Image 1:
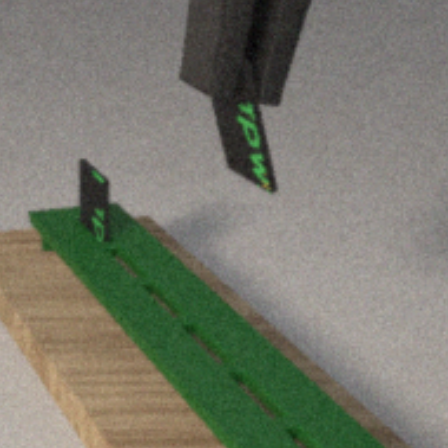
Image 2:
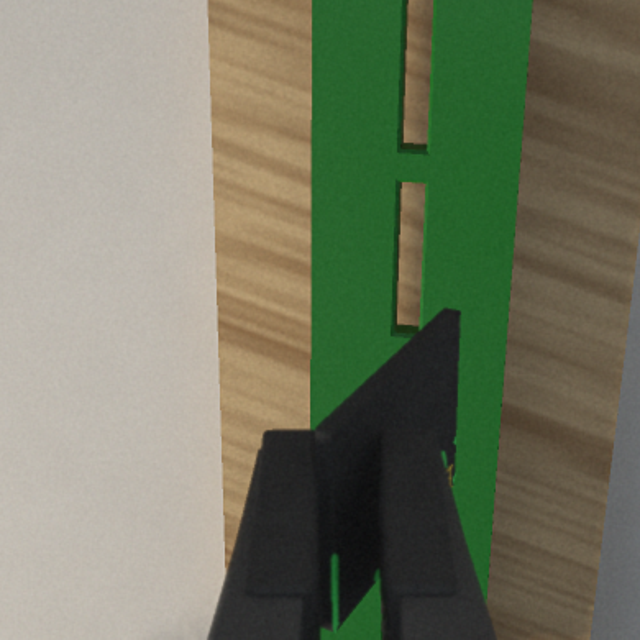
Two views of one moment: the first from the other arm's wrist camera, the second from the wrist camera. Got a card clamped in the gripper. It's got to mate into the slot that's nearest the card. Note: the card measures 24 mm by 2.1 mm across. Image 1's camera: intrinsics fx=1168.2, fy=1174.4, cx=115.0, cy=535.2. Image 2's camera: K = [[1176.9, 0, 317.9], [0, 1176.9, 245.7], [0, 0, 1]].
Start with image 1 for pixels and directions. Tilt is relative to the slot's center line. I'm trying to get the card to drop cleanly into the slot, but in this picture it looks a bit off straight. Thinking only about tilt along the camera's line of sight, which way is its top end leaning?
Toward the camera
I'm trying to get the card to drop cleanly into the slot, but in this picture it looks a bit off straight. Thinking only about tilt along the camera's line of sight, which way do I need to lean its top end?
Away from the camera
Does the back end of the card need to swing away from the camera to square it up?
Yes
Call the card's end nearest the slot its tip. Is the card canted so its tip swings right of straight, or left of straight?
Right
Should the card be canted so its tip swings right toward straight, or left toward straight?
Left
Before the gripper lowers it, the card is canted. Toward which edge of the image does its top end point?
Left
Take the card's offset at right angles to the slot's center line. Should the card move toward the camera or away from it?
toward
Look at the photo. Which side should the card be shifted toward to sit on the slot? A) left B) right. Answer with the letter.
A
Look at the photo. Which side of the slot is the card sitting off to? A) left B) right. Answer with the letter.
B
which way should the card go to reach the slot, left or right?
left
